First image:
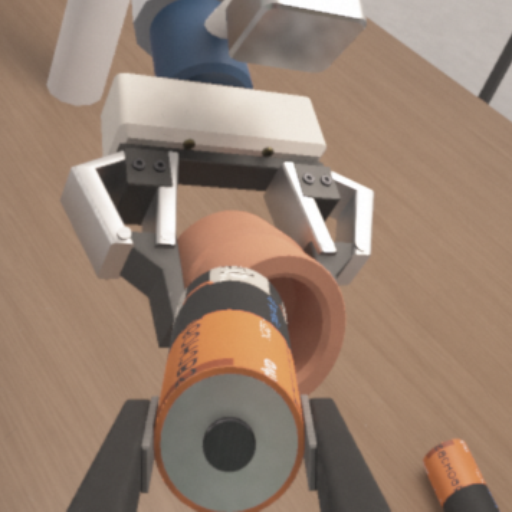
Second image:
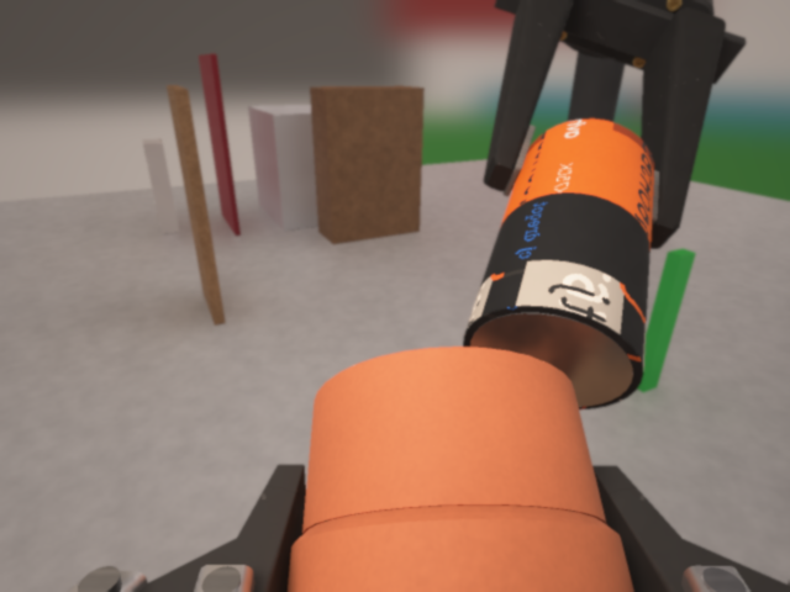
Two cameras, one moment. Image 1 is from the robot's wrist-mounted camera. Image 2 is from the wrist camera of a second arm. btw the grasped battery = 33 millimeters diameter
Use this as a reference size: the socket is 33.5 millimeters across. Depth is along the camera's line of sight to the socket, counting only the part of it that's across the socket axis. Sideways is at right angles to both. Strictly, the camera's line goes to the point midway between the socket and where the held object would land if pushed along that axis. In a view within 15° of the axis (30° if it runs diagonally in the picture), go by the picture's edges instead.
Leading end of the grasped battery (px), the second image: [546, 364]
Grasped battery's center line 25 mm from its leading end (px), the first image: [229, 361]
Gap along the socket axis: 5.9 mm
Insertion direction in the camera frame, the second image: [0.01, 0.82, -0.57]
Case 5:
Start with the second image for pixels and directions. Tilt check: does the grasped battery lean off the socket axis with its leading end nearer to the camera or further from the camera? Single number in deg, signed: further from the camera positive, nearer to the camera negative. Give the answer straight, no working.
-9
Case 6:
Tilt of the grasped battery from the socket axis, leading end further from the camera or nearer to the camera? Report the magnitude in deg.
9° nearer
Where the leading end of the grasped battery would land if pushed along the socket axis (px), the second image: [552, 393]
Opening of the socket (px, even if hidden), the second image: [442, 406]
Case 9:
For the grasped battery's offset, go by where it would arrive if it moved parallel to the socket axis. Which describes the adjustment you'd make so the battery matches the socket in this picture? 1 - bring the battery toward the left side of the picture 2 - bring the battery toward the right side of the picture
1
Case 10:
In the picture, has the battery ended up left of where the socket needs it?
No
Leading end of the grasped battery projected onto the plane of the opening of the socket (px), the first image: [223, 313]
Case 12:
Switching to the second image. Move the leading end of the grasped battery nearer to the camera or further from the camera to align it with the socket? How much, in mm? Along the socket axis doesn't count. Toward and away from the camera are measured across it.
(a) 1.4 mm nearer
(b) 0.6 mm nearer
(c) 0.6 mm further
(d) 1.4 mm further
d
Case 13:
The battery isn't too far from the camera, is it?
No, it isn't.
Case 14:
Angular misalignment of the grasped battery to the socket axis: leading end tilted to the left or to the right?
Left
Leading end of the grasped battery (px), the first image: [230, 320]
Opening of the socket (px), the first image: [278, 332]
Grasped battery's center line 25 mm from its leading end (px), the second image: [564, 272]
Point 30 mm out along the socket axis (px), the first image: [324, 377]
